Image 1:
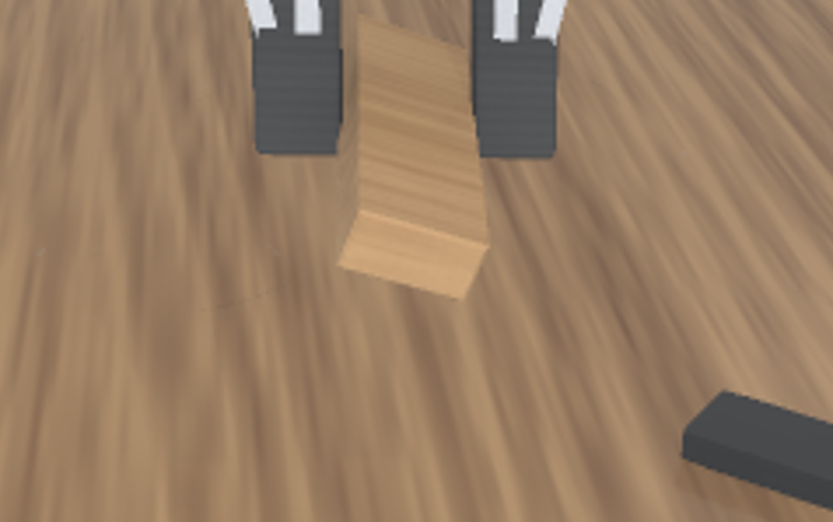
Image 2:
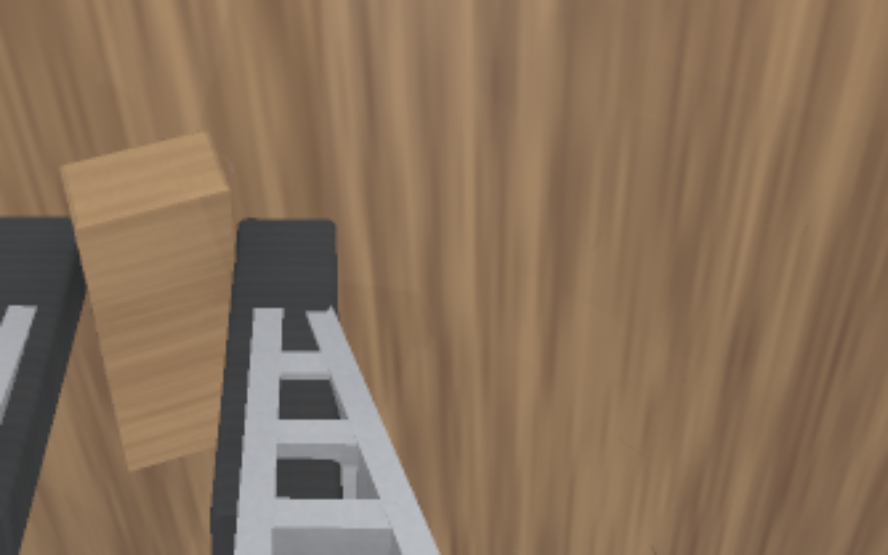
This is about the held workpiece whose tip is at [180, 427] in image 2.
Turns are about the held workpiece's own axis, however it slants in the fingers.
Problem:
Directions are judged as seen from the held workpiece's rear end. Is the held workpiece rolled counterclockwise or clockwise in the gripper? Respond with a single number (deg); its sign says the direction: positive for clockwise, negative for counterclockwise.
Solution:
-19

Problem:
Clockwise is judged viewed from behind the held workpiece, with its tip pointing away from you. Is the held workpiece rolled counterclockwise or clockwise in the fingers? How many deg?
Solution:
Counterclockwise, 19°
